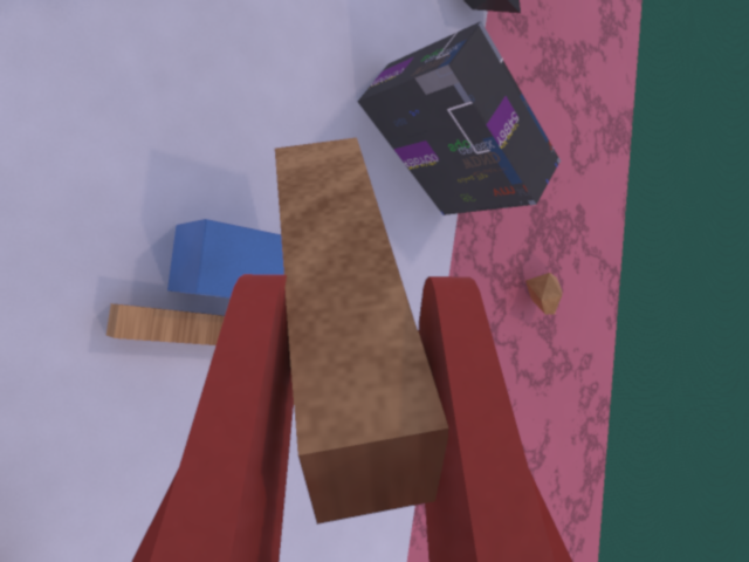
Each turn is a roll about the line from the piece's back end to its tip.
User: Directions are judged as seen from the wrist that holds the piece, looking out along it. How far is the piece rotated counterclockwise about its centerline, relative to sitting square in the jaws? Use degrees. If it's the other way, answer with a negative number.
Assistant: 5

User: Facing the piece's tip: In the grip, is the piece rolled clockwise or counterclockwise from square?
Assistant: Clockwise

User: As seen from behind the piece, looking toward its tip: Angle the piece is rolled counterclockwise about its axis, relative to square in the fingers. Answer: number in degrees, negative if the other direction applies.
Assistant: 5

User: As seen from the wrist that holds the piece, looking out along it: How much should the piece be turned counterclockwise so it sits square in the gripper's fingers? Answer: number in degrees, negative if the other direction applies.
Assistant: -5
